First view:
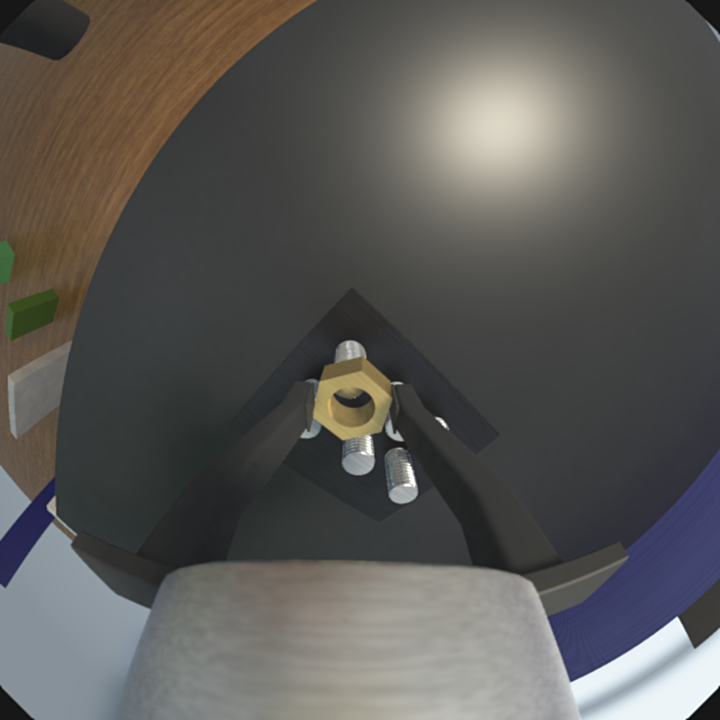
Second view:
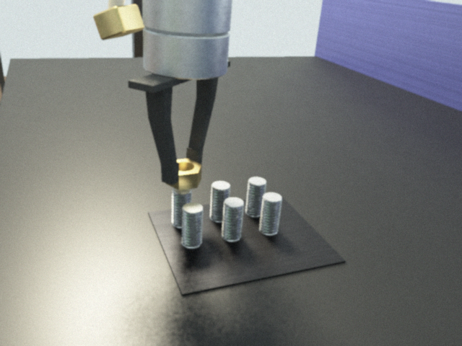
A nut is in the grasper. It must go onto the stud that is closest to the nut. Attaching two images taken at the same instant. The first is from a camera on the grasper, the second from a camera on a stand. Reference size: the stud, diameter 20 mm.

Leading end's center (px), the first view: (353, 389)
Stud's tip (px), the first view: (348, 382)
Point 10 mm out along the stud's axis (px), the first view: (348, 391)
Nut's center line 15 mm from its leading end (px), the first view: (351, 405)
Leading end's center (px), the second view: (183, 181)
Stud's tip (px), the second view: (182, 189)
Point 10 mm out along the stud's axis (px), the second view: (182, 180)
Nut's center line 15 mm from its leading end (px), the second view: (183, 168)
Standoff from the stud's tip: 7.9 mm
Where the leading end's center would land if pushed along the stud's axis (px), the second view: (183, 188)
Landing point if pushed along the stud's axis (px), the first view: (353, 382)
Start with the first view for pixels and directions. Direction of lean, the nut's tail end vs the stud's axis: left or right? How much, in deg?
Left, 2 degrees
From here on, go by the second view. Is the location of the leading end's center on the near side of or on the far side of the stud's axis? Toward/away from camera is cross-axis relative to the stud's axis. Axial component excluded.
Far side
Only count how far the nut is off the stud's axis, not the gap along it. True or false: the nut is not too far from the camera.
False
